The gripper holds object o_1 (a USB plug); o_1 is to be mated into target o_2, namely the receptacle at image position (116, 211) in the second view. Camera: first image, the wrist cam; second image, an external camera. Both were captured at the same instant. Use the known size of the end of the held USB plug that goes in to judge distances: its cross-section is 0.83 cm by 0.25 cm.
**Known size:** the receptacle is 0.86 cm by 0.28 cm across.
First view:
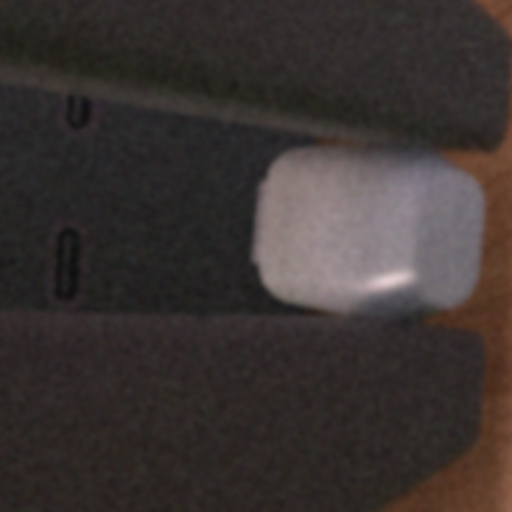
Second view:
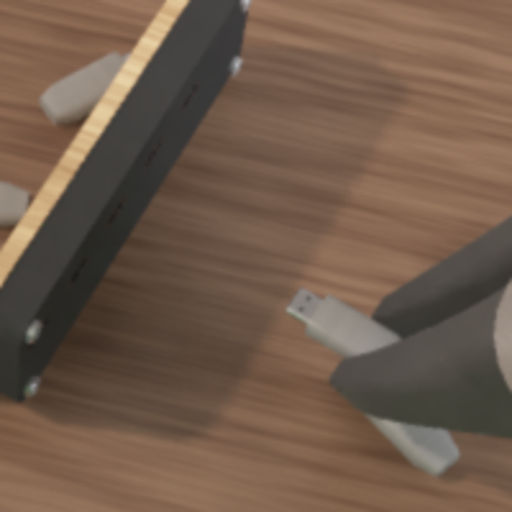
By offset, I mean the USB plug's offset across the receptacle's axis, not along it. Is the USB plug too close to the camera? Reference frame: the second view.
No.

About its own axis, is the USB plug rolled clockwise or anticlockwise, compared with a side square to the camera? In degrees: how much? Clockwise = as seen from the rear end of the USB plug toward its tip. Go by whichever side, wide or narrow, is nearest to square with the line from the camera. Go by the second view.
Hard to tell from this view: somewhere between 44° clockwise and 7° clockwise. I'd look again from closer, or from another side.

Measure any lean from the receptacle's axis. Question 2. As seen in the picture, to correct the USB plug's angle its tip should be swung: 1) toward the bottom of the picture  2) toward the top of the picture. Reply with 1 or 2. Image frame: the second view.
1
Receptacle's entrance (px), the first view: (67, 264)
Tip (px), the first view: (268, 222)
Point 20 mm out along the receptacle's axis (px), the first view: (110, 262)
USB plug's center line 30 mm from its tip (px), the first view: (428, 236)
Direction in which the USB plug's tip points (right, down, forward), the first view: [-0.46, -0.05, 0.88]
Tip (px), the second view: (292, 299)
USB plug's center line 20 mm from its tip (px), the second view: (360, 339)
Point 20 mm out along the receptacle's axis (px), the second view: (185, 246)
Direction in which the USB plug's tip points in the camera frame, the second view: [-0.84, -0.50, 0.22]
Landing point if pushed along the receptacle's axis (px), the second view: (122, 212)
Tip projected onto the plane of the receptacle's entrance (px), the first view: (122, 238)

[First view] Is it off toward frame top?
Yes

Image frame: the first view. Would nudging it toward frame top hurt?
Yes
